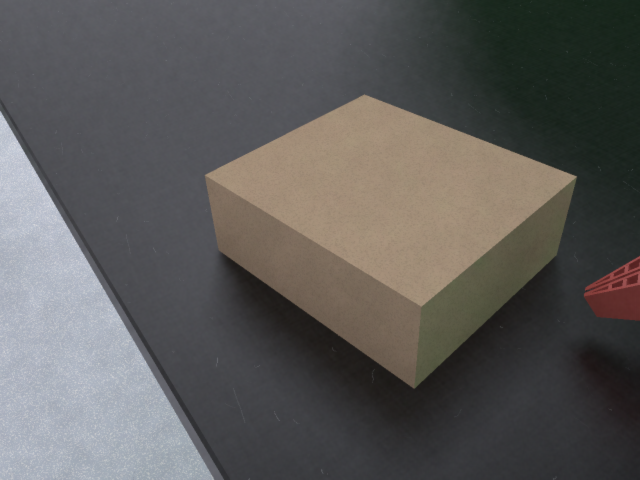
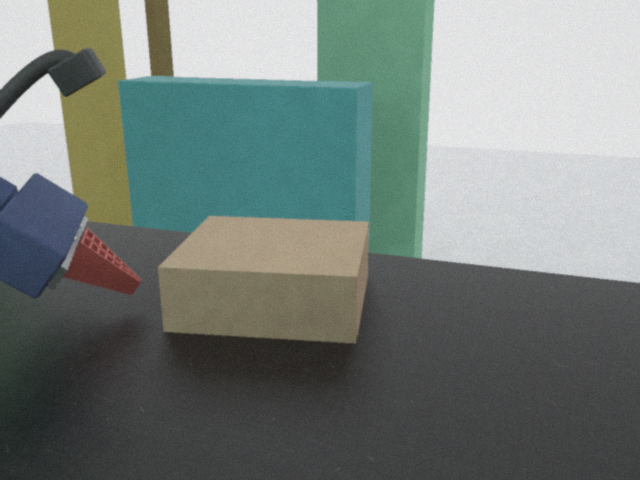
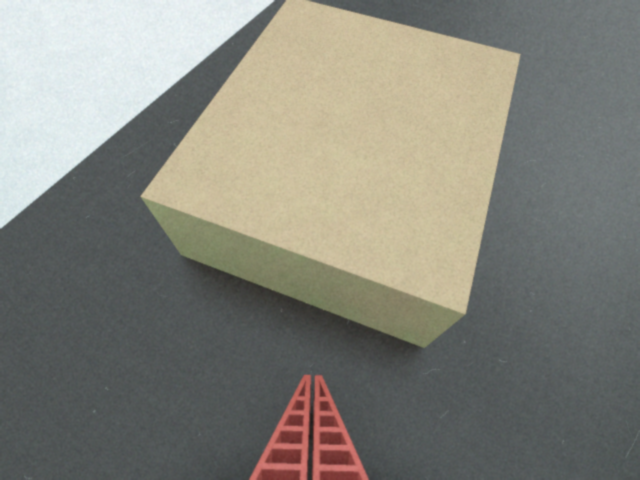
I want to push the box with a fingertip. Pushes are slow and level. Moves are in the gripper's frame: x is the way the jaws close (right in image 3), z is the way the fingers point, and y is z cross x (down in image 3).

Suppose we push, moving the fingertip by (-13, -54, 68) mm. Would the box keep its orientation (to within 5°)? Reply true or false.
false

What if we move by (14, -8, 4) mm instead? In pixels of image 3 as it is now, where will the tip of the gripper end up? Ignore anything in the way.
(345, 366)
